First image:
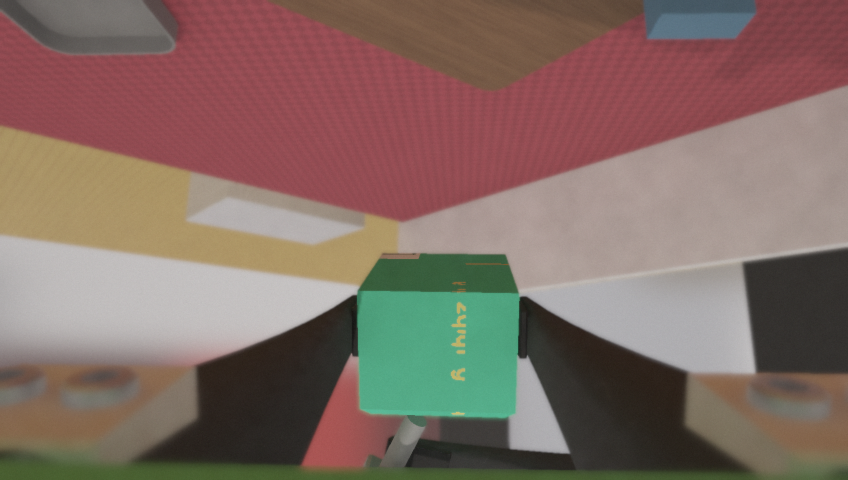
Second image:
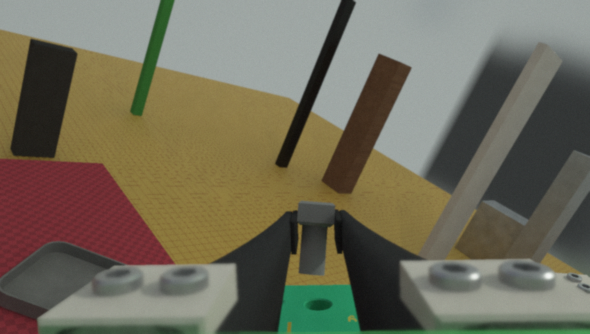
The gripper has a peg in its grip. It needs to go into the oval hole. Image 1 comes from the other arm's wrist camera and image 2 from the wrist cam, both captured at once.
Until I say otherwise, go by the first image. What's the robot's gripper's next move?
Swing the peg's tail end 27° to the right and 4° away from the viewer, pivoting on its tip. Shift the peg 2.8 mm to the right and 2.4 mm toward the viewer. Then push it straight in.
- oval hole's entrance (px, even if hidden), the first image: [427, 384]
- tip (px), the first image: [416, 418]
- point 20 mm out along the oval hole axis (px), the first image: [427, 451]
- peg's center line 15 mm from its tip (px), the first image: [393, 463]
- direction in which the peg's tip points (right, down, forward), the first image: [0.45, -0.89, -0.09]
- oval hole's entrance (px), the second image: [318, 304]
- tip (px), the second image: [311, 274]
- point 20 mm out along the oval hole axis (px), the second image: [316, 257]
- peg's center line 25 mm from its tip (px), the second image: [316, 207]
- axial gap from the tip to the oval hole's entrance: 11.1 mm
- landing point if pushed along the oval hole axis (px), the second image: [312, 299]
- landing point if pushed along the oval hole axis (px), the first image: [416, 381]
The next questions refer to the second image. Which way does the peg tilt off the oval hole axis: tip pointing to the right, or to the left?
left
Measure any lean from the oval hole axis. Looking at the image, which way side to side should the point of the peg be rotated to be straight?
Right
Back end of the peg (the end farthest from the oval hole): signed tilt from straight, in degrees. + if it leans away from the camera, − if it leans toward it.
27°
